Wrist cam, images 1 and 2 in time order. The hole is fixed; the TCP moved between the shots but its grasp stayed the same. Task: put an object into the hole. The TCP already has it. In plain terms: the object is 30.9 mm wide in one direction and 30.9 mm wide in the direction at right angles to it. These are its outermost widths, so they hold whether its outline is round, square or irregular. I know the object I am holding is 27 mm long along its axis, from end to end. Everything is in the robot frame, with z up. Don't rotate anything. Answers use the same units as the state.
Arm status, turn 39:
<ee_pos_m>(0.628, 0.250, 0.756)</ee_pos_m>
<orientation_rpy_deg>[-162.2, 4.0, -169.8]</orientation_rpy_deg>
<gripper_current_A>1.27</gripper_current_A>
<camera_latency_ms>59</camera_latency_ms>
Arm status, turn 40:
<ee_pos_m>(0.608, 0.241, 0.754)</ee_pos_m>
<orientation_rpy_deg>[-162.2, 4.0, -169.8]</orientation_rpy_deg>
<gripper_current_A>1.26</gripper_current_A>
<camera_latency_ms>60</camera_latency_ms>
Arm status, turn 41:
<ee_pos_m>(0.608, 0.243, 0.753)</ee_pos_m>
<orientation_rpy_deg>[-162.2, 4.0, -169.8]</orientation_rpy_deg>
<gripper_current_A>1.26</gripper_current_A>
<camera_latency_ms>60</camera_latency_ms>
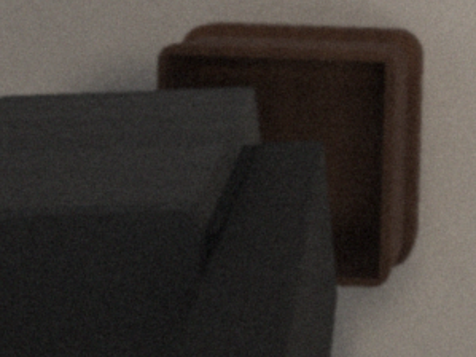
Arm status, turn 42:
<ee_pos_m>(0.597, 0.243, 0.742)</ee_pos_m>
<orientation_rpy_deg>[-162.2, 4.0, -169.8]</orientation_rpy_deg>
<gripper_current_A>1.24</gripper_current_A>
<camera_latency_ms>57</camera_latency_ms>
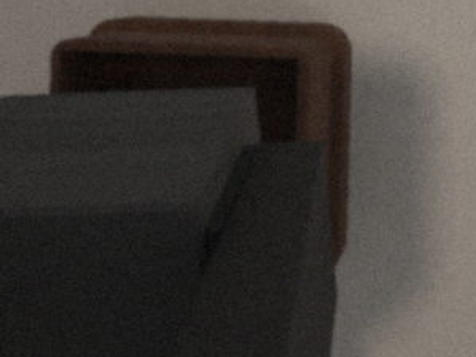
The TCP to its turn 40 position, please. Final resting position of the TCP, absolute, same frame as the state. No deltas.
(0.608, 0.241, 0.754)
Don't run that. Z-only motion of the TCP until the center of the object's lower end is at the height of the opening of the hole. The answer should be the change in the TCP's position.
(0.000, 0.000, -0.008)
